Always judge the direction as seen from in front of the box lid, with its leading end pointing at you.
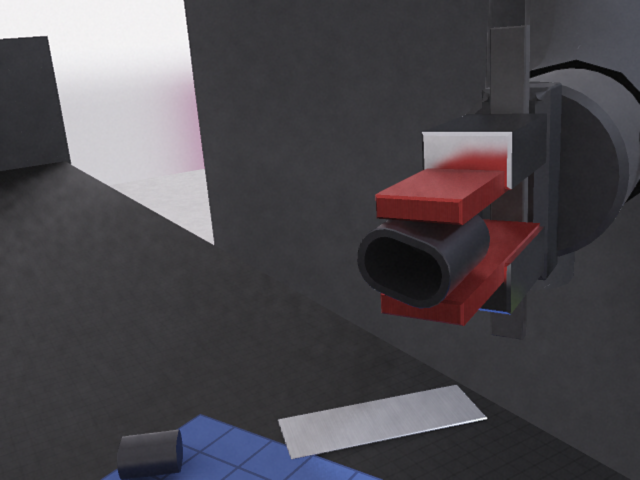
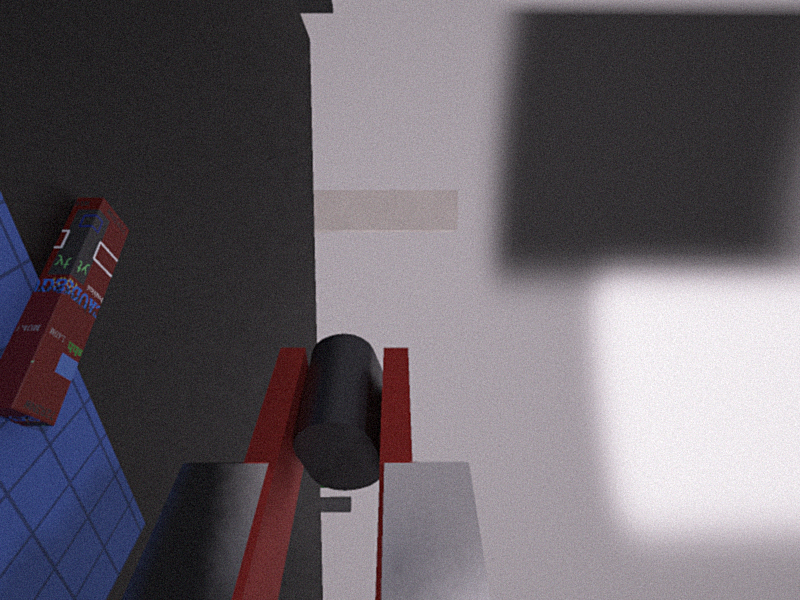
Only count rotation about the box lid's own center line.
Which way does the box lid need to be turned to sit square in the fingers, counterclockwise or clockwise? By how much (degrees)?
counterclockwise, 16.6 deg
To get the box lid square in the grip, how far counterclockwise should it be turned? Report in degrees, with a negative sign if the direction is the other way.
16.6
